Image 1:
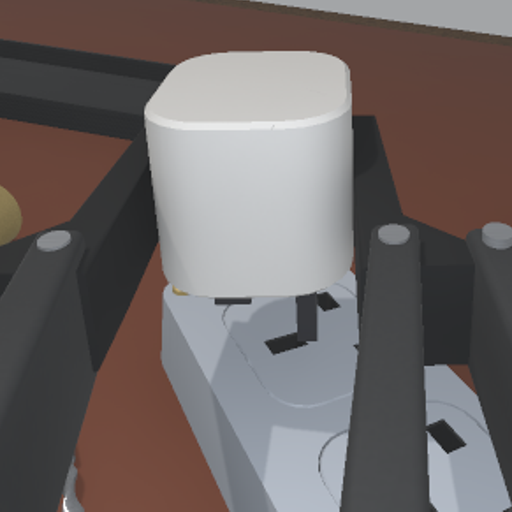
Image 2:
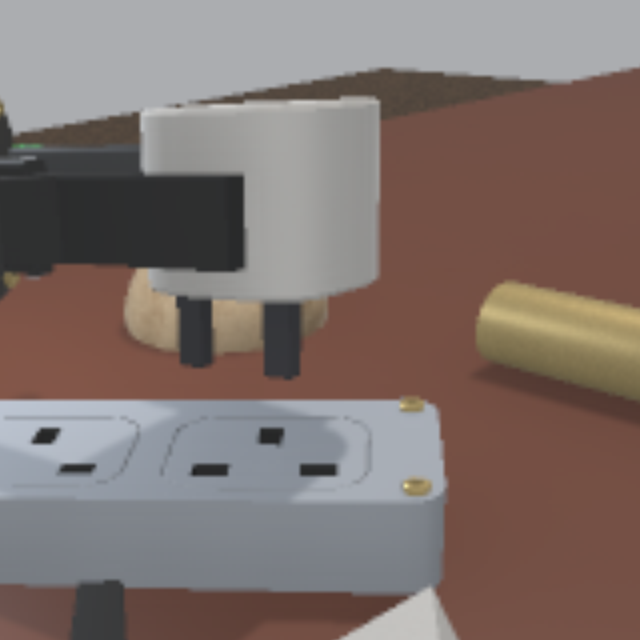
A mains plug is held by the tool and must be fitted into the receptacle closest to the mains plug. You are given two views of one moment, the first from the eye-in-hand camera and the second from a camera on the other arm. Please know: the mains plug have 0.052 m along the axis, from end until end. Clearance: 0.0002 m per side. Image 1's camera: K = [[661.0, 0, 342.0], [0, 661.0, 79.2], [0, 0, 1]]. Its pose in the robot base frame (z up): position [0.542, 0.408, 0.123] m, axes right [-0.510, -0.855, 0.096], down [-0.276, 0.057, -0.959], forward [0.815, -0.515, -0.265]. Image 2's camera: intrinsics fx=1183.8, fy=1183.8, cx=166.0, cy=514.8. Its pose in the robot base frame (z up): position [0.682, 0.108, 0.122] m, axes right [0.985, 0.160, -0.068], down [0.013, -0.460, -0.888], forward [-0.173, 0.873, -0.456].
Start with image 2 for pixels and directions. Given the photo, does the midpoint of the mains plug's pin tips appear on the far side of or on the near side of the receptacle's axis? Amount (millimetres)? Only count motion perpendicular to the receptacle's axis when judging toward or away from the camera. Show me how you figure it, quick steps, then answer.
Image 2: bottom at (264, 361), receptacle at (267, 450)
Image 1: bottom at (267, 299), receptacle at (313, 334)
Let g be the gap along the axis, d the offset away from image 2's camera, and s the offset to the right in image 2
s ≈ -0.1 mm
In image 2 it looks 19.0 mm out along the axis: 0.91 g + 0.41 d = 19.0
In image 1 it looks -11.1 mm across the axis (right is positive): -0.79 d - 0.61 s = -11.1
Solving: g = 14.5 mm, d = 14.1 mm
=> 14.1 mm to the far side
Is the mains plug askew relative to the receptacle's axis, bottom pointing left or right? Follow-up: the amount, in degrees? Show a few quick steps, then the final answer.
Bottom at (264, 361)
50 mm back along its center line: (259, 116)
If it were straight, that would be at (257, 119)
The difference has a component of 2.5 px right
At about 5.08 px/mm, that's 2.5 / 5.08 = 0.5 mm
Its upper end leans asin(0.5 / 50) = 1° that way, so its bottom points left
=> 1° left
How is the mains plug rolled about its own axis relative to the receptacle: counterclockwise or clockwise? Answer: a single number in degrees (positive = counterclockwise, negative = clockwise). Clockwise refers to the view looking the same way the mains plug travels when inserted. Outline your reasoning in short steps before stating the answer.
Across its bottom, its midline runs from (212, 355) to (320, 368)
Matched to the receptacle, that would run from (199, 362) to (331, 361)
So it's rolled about 30° clockwise
=> -30
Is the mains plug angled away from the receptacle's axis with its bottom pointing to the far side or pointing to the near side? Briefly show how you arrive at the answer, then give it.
If it were straight, the mains plug would be seen about 70° from end-on
It's seen about 77° from end-on
Its upper end leans 77 - 70 = 7° to the far side, so its bottom points to the near side
=> near side
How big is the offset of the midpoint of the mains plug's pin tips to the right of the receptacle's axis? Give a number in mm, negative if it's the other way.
-0.1
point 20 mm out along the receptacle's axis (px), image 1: (320, 262)
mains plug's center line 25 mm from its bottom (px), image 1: (261, 202)
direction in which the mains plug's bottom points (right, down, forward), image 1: [0.01, 0.94, 0.33]
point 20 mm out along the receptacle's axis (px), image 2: (265, 360)
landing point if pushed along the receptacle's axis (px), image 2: (266, 424)
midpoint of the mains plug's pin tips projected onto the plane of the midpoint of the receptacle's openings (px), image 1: (263, 354)
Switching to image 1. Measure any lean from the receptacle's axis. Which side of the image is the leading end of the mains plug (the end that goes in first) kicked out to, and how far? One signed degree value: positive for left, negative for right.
-6°
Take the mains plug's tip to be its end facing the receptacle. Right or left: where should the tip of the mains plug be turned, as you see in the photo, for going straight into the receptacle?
left
